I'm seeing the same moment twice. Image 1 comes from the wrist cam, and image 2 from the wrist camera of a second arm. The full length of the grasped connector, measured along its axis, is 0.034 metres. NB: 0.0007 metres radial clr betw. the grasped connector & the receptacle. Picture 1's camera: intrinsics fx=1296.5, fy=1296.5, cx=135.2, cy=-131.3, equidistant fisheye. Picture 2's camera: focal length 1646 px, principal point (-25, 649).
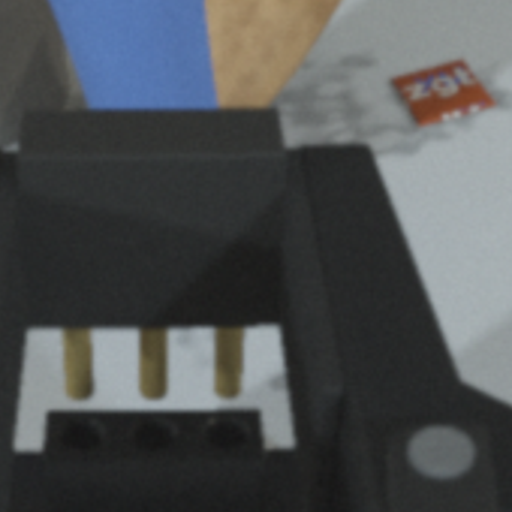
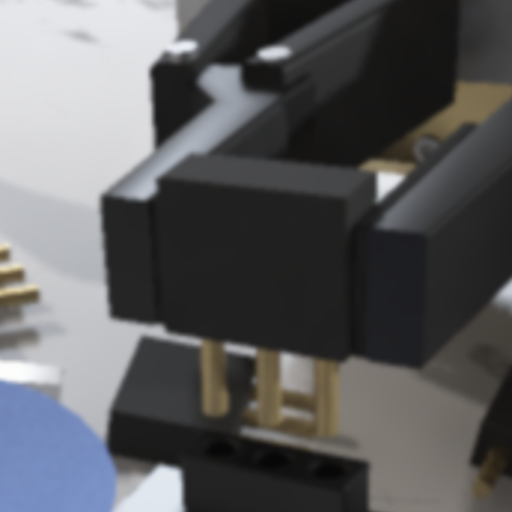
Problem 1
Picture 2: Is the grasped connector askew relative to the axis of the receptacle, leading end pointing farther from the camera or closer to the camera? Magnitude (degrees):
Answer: 0.0 degrees
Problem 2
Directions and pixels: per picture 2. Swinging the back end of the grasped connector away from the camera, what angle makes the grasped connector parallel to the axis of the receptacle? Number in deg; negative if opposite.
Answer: 0.0
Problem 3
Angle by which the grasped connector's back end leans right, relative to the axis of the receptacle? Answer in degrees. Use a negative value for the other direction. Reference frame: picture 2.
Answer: 0.0
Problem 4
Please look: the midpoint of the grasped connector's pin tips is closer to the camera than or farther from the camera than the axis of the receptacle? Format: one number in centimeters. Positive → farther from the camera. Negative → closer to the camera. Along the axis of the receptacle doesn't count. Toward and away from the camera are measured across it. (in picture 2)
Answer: -0.05
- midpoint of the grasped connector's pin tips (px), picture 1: (153, 391)
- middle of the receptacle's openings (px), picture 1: (153, 433)
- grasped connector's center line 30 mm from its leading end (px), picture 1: (151, 163)
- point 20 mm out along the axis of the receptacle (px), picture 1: (152, 295)
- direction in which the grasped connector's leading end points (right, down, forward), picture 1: [0.01, 0.94, 0.34]
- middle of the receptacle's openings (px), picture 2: (273, 457)
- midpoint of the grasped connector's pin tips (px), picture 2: (269, 420)
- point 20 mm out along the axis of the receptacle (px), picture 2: (270, 321)
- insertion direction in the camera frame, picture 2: [0.12, 0.80, 0.58]
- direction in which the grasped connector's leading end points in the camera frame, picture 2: [0.12, 0.80, 0.58]
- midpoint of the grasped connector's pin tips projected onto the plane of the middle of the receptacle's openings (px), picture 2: (270, 459)
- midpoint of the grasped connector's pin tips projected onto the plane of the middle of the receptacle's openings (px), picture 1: (154, 429)
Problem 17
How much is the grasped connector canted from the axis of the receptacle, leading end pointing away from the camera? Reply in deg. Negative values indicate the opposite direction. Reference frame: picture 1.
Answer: 0.0
